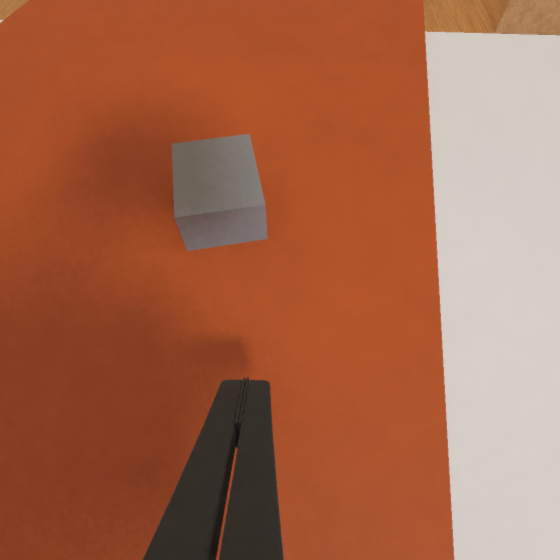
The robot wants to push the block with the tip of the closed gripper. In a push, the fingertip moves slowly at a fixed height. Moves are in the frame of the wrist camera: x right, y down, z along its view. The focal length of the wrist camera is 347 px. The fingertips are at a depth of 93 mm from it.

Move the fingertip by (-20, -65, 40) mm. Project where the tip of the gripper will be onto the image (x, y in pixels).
(205, 187)

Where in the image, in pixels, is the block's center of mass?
(219, 191)

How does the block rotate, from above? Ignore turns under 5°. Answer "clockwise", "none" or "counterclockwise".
clockwise

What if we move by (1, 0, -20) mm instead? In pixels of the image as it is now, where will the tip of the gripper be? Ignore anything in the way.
(243, 418)

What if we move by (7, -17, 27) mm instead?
(273, 314)

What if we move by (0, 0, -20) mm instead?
(237, 418)
